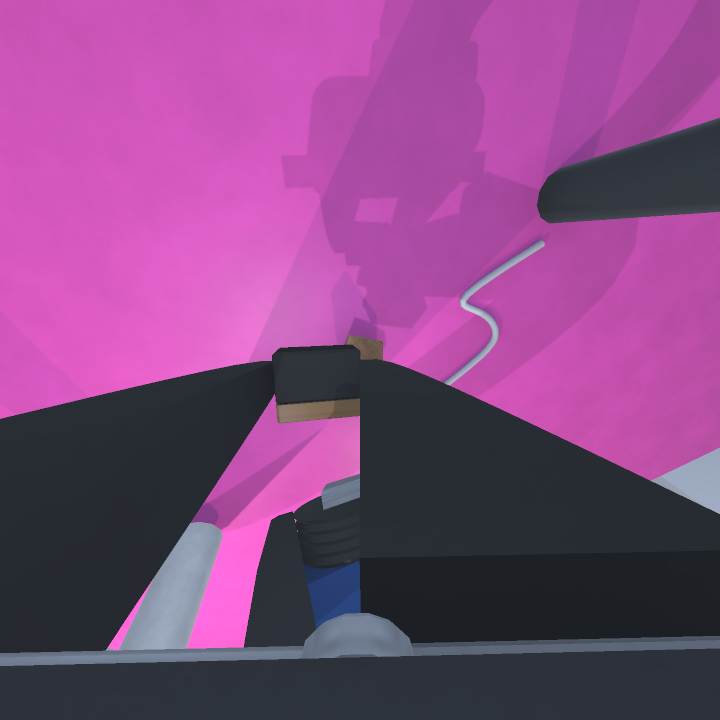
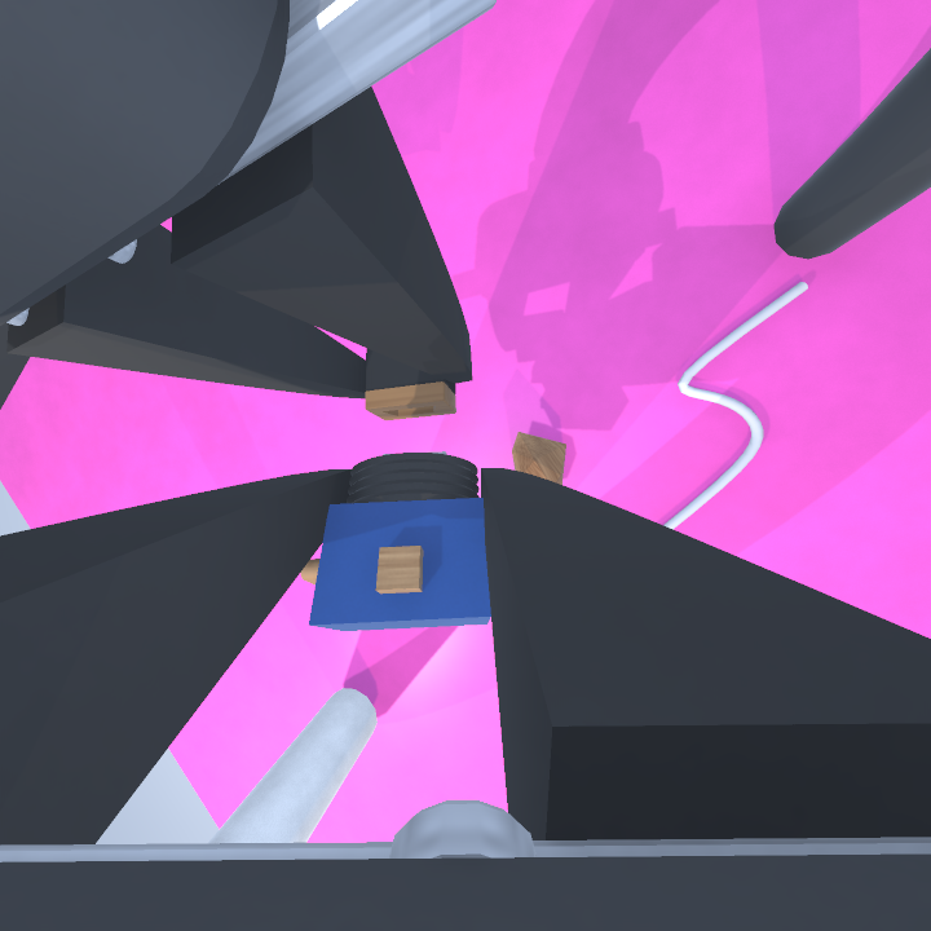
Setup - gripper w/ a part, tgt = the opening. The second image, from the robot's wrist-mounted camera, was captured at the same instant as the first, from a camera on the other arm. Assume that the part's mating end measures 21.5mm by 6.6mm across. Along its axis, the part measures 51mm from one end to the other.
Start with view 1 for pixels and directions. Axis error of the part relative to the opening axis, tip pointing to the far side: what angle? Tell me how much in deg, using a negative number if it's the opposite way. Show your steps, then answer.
Tip at x=346, y=480
20 mm back along its center line: x=356, y=537
If it were straight, that would be at x=348, y=526
The difference has a component of 14.3 px to the near side
At about 2.16 px/mm, that's 14.3 / 2.16 = 6.6 mm
Its rear end leans asin(6.6 / 20) = 19° that way, so its tip points to the far side
So: 19
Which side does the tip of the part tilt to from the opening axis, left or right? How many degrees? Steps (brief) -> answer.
Tip at x=346, y=480
20 mm back along its center line: x=356, y=537
If it were straight, that would be at x=348, y=526
The difference has a component of 6.1 px right
At about 2.66 px/mm, that's 6.1 / 2.66 = 2.3 mm
Its rear end leans asin(2.3 / 20) = 7° that way, so its tip points left
So: Left, 7°
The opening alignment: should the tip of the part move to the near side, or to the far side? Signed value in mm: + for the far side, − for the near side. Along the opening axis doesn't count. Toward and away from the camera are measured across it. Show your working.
View 1: tip at x=346, y=480, opening at x=320, y=412
View 2: tip at x=415, y=457, opening at x=411, y=411
Let g be the gap along the axis, d the offset away from view 1's camera, and s the offset to the right in view 1
s ≈ 8.9 mm
In view 1 it looks 26.0 mm out along the axis: 0.93 g - 0.35 d + 0.02 s = 26.0
In view 2 it looks 15.3 mm out along the axis: 0.95 g + 0.27 d - 0.13 s = 15.3
Solving: g = 21.8 mm, d = -15.8 mm
So: 15.8
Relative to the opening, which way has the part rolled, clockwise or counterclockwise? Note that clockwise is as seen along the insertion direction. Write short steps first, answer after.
Across its tip, its midline runs from x=321, y=488 to x=370, y=472
Matched to the opening, that would run from x=320, y=486 to x=371, y=474
So it's rolled about 14° clockwise
So: Clockwise
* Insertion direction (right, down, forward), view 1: [-0.02, -0.98, -0.18]
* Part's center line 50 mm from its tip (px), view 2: x=409, y=619
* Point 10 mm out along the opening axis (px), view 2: x=411, y=436
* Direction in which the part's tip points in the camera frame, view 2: [-0.04, -0.87, 0.49]
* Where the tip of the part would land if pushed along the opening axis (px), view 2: x=415, y=395
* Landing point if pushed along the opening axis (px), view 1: x=344, y=425
